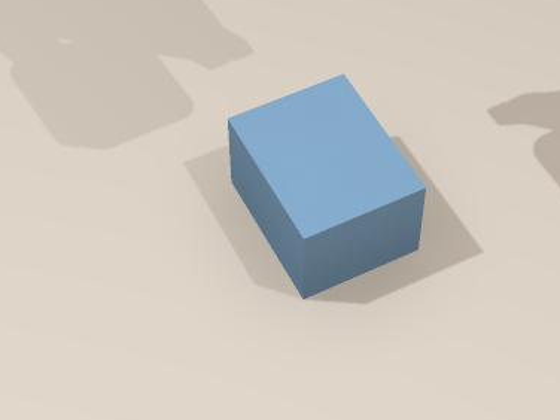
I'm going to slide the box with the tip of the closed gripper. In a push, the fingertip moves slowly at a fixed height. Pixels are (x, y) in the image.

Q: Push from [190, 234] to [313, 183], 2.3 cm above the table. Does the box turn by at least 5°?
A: No.
